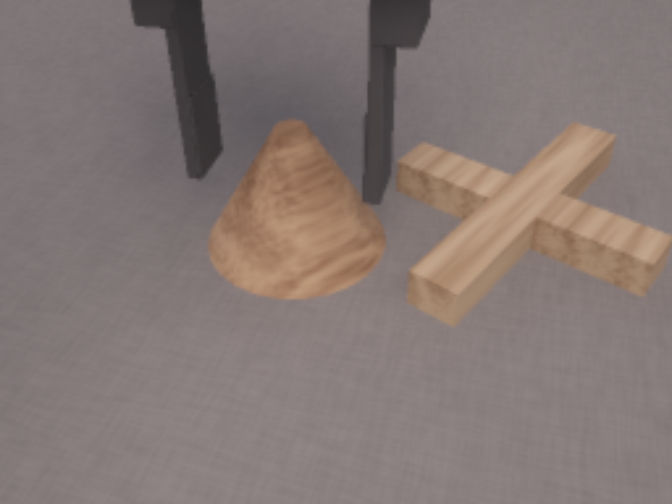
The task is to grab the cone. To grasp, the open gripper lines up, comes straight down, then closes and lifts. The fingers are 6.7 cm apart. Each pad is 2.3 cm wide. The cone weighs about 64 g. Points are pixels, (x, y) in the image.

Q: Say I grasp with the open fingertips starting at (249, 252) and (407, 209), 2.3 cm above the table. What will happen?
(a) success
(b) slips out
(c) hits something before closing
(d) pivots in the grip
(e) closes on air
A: b
